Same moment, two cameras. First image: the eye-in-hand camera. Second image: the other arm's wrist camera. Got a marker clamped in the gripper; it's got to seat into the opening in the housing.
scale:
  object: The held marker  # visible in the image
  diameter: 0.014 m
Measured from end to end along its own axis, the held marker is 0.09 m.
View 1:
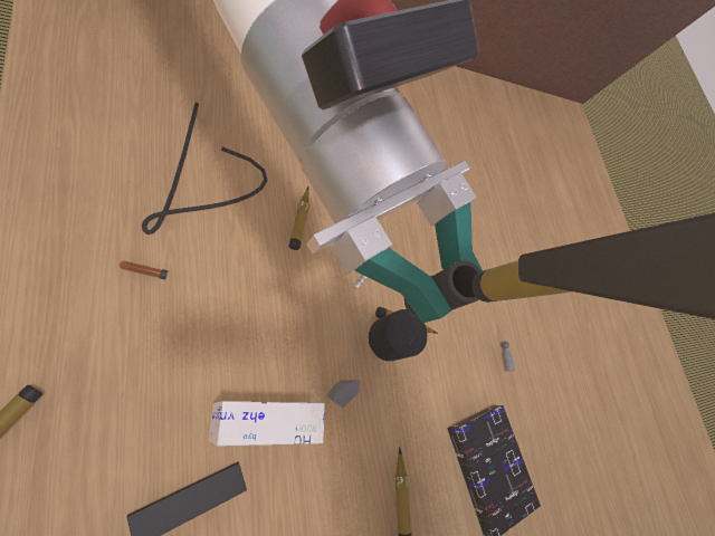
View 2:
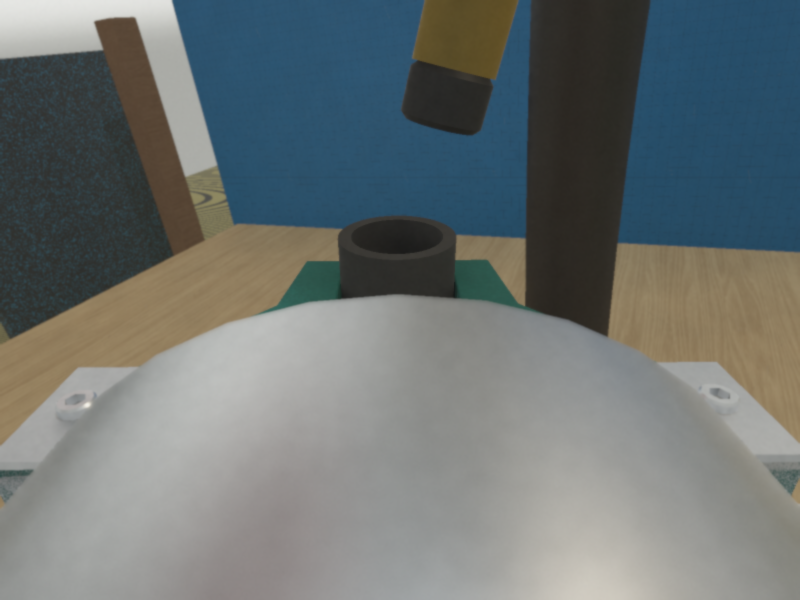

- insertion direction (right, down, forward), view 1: [-0.32, 0.30, 0.90]

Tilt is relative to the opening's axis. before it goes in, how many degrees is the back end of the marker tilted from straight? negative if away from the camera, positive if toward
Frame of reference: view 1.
+13°

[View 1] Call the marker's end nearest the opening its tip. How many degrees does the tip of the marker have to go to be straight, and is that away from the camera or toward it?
13°, toward the camera
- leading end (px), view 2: [439, 125]
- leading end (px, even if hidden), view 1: [485, 286]

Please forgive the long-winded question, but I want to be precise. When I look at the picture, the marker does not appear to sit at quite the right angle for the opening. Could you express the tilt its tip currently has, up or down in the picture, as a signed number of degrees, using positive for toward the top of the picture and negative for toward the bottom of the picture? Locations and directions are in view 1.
+5°

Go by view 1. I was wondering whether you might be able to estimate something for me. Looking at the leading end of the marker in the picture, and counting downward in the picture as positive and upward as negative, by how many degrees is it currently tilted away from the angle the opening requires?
-5°
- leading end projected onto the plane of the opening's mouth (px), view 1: [462, 296]
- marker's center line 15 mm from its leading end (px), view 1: [504, 282]
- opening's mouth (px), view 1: [467, 281]
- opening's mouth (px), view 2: [397, 235]

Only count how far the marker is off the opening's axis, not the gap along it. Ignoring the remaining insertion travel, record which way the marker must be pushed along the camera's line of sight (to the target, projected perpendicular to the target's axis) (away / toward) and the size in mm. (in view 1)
Away, 6.5 mm
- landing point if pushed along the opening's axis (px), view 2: [436, 226]
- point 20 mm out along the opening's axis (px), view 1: [493, 269]
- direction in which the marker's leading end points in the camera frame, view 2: [-0.23, 0.87, 0.43]
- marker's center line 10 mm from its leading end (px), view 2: [455, 62]
